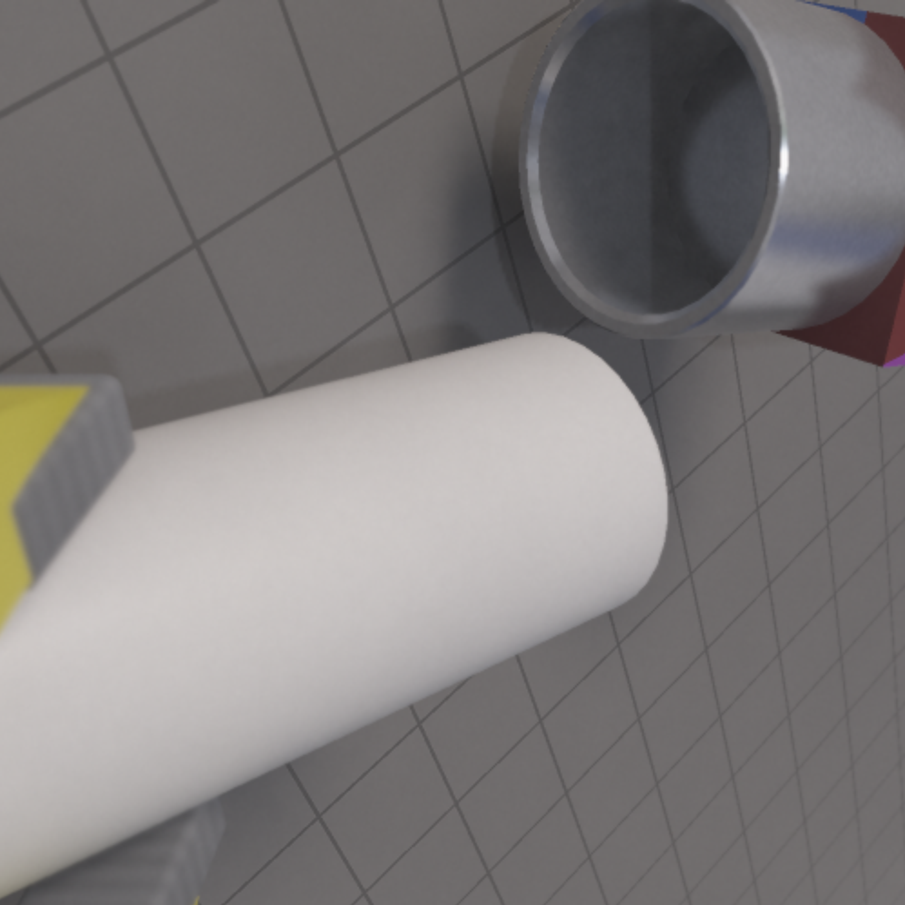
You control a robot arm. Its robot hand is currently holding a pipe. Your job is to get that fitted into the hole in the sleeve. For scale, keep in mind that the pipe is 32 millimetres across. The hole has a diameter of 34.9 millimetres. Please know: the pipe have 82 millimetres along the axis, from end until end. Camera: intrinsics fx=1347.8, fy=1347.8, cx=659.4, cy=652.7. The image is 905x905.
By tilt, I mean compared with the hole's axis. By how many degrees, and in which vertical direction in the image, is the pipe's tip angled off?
8° up

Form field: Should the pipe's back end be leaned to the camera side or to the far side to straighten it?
The back end should be leaned 2° to the camera side.

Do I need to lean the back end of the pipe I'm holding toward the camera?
Yes.

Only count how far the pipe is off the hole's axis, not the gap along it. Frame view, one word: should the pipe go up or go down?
up
